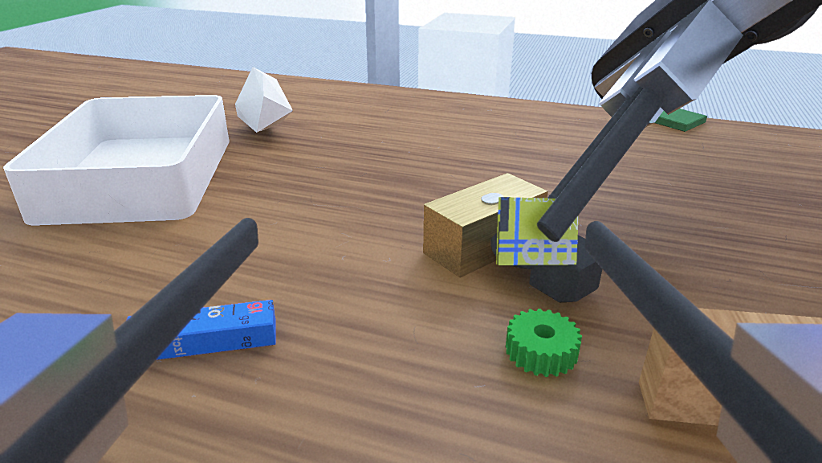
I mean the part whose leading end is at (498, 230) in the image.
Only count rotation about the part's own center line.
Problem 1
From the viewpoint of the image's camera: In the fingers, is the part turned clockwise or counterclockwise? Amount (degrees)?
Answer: clockwise, 16°
